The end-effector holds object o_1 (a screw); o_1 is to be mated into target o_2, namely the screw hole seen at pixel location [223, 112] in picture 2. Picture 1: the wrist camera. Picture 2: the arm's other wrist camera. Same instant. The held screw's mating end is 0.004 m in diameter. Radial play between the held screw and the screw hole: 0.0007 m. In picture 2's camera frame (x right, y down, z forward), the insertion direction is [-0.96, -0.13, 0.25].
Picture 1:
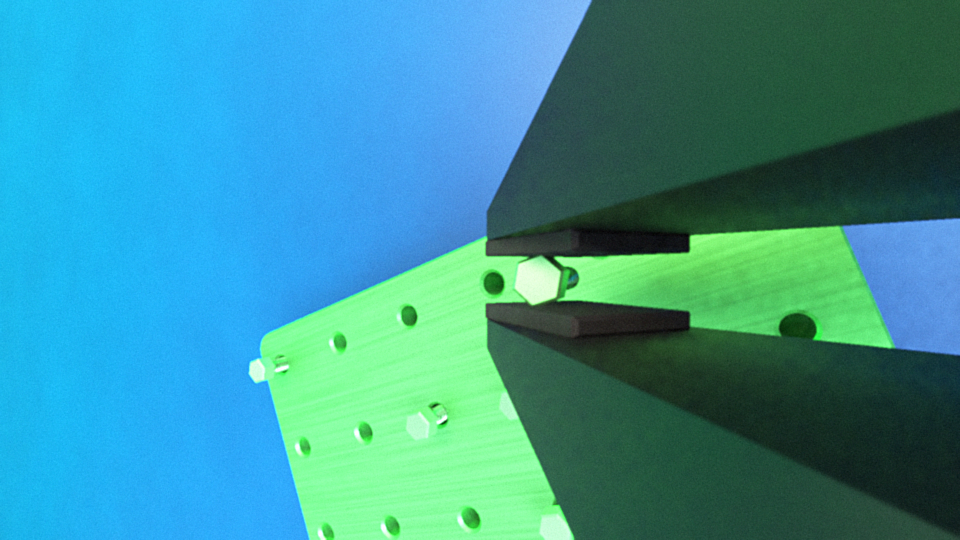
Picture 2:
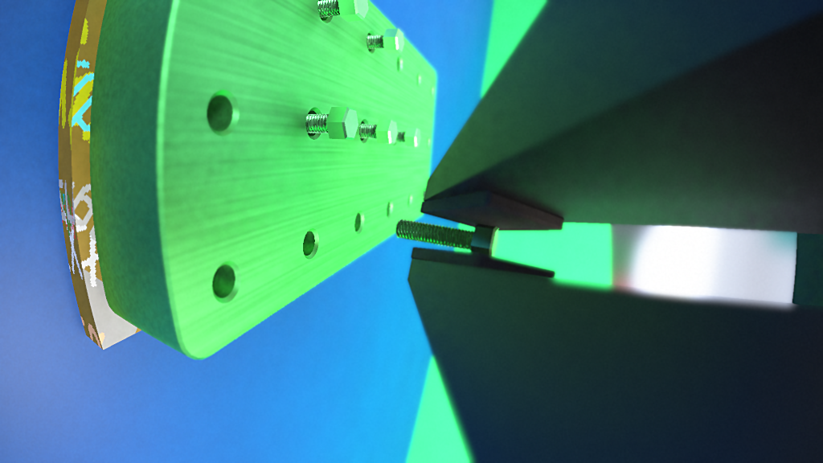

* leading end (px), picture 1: [568, 277]
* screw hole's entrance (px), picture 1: [797, 329]
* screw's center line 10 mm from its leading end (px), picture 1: [553, 278]
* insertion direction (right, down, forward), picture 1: [0.49, -0.05, 0.87]
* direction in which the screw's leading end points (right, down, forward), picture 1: [0.38, 0.00, 0.92]
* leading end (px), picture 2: [399, 228]
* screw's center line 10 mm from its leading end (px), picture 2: [447, 236]
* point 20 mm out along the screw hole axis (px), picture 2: [346, 106]
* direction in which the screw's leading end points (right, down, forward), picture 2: [-0.92, -0.16, 0.36]
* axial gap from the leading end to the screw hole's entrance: 18.8 mm
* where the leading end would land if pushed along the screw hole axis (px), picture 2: [316, 217]
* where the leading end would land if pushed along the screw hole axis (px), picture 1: [597, 272]

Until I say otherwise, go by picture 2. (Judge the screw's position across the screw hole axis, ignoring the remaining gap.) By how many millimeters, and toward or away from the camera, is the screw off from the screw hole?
30.1 mm away from the camera.

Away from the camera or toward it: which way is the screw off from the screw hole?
away

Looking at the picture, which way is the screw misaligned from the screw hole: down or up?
Down

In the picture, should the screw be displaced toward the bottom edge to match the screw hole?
No

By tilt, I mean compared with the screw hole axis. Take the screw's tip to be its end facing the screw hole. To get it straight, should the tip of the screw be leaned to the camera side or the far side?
Lean it 7° to the camera side.

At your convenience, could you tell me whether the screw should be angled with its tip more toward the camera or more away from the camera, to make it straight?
Toward
